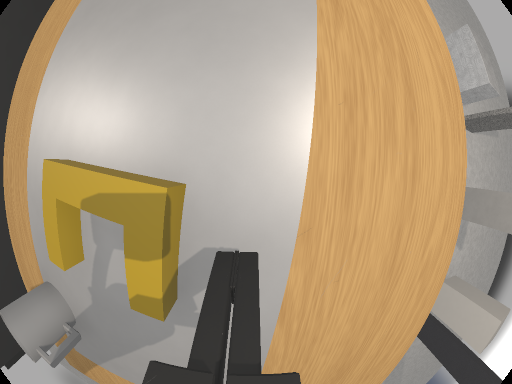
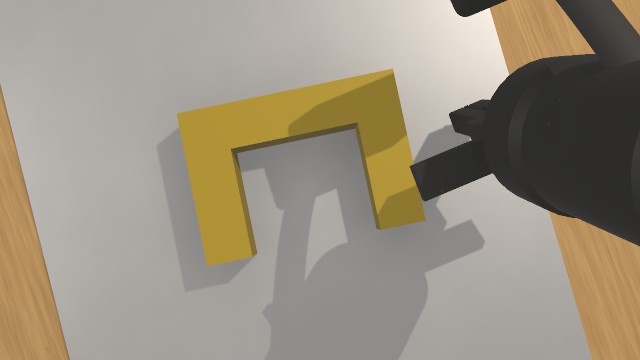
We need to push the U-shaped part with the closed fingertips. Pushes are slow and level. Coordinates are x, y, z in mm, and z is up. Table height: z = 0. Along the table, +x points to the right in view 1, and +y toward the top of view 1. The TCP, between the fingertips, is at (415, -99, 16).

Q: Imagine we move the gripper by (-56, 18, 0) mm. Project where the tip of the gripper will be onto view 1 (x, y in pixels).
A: (148, 227)

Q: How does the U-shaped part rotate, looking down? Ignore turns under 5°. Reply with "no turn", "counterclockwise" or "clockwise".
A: no turn

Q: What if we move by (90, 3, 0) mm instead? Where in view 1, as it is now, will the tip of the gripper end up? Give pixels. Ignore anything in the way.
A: (374, 246)
